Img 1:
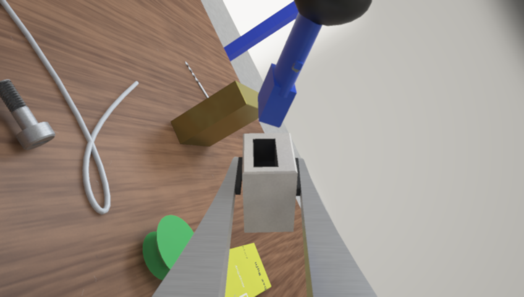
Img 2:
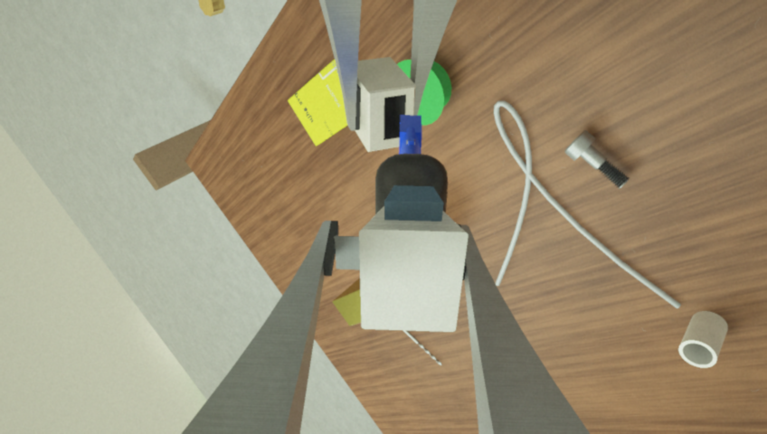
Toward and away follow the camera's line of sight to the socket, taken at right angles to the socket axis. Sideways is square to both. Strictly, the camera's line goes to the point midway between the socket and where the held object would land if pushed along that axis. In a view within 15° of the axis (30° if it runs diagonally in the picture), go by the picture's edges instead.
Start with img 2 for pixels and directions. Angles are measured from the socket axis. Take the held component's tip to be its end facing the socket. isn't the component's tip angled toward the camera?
no
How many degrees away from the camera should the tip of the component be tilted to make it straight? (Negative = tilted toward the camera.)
-13.1°
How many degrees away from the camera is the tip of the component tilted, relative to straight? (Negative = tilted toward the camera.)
13.1°
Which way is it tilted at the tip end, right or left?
right
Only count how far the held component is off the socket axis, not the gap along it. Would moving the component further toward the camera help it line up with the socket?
No
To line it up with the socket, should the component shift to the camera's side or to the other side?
the other side
